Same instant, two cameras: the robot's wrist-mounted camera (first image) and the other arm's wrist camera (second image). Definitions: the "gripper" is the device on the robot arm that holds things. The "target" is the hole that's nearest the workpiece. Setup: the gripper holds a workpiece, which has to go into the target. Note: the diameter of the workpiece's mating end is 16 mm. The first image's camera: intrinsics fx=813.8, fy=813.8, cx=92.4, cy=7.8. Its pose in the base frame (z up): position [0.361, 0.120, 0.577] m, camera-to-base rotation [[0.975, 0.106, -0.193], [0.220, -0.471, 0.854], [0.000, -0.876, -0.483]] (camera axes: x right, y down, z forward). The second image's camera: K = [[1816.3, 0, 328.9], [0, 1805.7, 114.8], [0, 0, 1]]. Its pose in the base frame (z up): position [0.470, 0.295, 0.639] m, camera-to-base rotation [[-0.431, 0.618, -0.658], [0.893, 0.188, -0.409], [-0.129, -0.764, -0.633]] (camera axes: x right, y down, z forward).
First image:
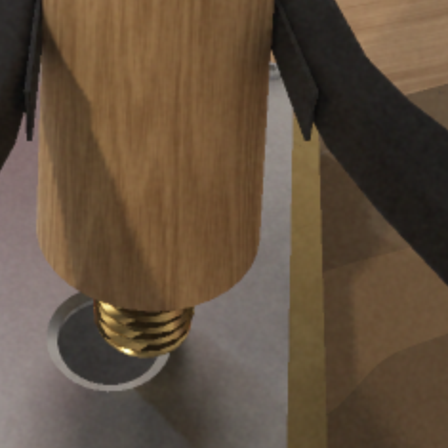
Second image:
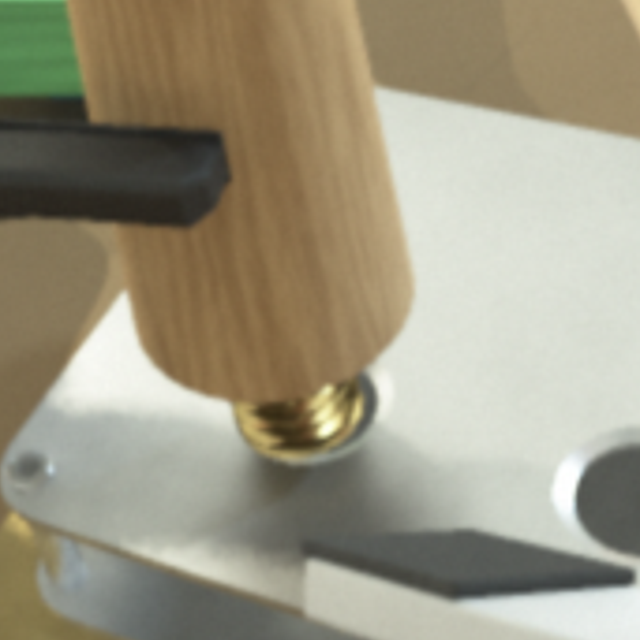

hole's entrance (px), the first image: (109, 335)
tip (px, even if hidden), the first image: (143, 318)
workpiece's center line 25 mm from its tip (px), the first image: (148, 198)
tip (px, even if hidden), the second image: (298, 412)
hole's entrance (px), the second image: (311, 399)
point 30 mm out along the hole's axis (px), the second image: (276, 226)
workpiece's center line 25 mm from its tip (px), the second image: (267, 266)
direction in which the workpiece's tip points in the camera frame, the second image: [0.13, 0.76, 0.63]
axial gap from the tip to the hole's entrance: 0.4 cm
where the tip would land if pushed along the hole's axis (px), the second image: (302, 432)
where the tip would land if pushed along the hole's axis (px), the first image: (142, 334)
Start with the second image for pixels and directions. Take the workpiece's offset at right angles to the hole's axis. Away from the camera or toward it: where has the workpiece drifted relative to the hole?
Toward it
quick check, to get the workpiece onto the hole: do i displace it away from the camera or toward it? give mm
away from the camera, 5 mm
